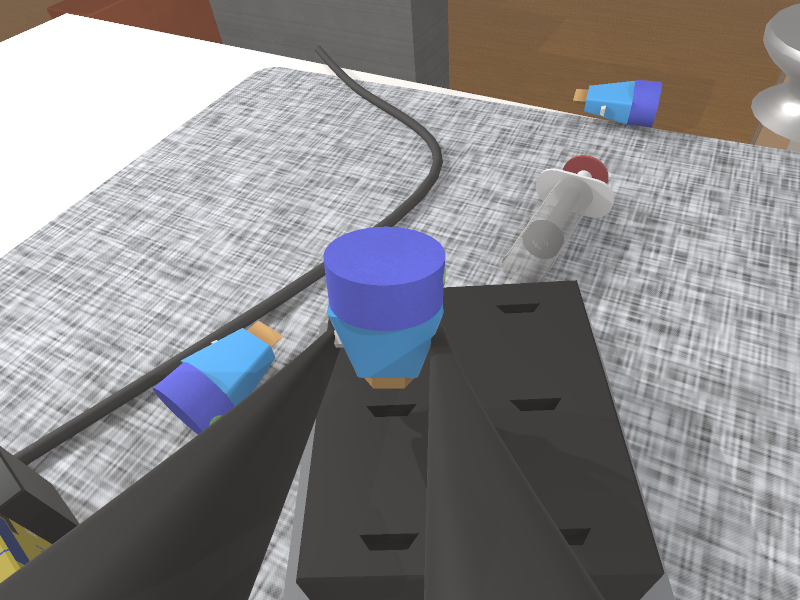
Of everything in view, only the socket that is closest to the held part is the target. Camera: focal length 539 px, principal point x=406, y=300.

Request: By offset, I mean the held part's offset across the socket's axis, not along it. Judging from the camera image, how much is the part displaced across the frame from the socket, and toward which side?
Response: 0.7 mm toward the right

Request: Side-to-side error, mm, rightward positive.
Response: 0.7 mm

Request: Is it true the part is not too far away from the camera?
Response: No

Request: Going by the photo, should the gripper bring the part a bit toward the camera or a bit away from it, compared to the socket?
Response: A bit toward the camera, 4.2 mm.

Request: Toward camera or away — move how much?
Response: 4.2 mm toward the camera.

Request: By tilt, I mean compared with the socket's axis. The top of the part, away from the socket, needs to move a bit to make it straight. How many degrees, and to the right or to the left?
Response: 6° to the left

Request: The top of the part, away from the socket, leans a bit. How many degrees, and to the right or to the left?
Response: 6° to the right

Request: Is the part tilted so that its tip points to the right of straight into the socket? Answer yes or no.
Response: no

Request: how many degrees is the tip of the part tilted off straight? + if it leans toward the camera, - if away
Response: +7°

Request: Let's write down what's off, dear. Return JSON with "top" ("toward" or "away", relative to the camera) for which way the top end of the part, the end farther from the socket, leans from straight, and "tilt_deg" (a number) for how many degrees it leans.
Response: {"top": "away", "tilt_deg": 7}
